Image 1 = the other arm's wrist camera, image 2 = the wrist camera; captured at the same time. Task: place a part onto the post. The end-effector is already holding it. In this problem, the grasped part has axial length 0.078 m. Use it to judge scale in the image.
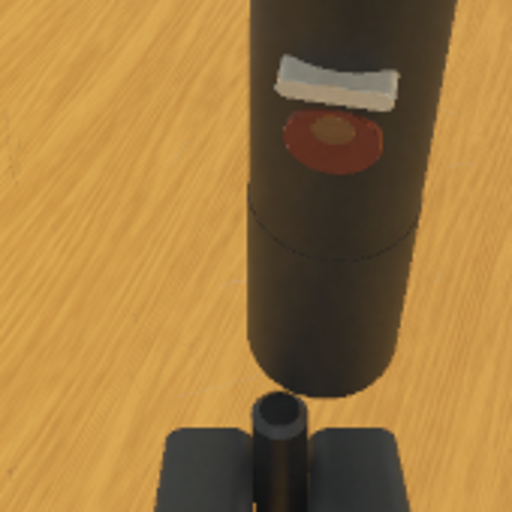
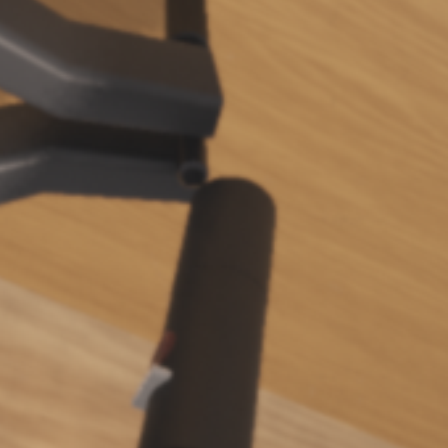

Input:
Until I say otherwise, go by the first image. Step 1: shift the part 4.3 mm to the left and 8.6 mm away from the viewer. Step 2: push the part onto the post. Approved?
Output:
Not yet. That move goes the wrong way. Swing the part's tail end 9 deg away from the viewer, pivoting on its leading end. Shift the part 4.3 mm to the left and 8.6 mm toward the viewer. Then slide it straight on.
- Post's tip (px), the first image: (279, 409)
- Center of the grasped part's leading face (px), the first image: (322, 330)
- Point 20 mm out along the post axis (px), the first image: (278, 273)
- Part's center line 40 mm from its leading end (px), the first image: (345, 72)
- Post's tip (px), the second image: (193, 177)
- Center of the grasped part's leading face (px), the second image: (233, 211)
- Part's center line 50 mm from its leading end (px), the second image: (199, 424)
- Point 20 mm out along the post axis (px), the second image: (196, 249)
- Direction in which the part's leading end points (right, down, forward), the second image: [0.17, -0.53, 0.83]
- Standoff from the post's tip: 1.6 mm
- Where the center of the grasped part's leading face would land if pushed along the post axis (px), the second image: (232, 206)
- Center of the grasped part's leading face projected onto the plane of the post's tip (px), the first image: (321, 340)

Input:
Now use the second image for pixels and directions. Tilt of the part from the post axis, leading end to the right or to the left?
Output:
Right
